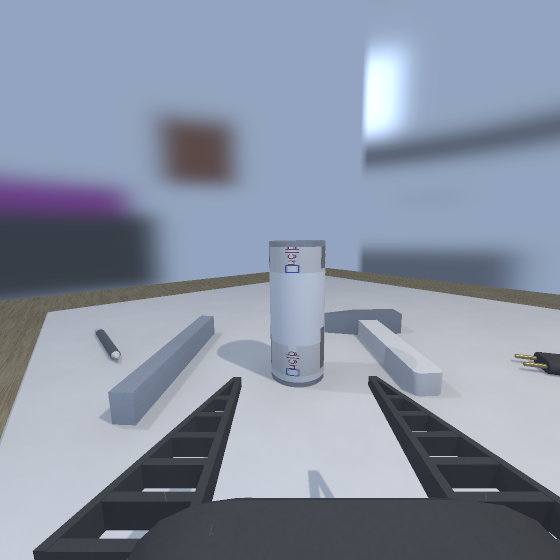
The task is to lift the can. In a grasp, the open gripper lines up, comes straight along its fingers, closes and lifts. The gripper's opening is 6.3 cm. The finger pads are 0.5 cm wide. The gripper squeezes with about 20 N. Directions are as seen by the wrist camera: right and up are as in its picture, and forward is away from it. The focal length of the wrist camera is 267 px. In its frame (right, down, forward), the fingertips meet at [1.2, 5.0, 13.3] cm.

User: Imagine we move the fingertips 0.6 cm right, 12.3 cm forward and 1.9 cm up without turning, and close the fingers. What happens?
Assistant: It's held firmly, and lifts cleanly.

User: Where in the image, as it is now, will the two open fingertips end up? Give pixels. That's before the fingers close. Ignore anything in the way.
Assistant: [266, 312] and [331, 312]
